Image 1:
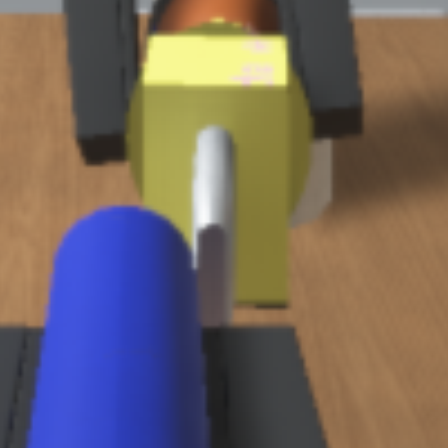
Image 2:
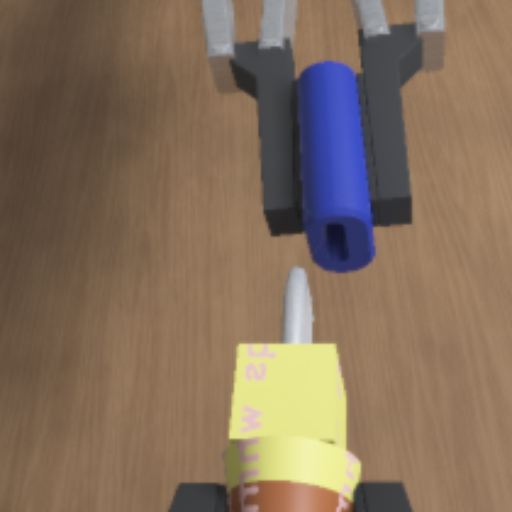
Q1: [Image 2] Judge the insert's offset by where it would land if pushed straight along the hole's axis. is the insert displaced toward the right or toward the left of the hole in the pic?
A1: toward the left
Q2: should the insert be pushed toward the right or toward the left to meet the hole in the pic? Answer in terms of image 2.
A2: toward the right
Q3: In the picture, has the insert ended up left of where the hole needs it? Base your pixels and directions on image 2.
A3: Yes
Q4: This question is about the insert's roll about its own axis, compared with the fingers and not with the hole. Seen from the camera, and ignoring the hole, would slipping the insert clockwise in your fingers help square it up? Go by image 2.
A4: Yes
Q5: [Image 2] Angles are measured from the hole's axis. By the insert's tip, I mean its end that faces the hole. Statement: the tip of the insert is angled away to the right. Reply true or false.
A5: true
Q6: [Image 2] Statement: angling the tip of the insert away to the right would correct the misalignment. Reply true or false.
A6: false
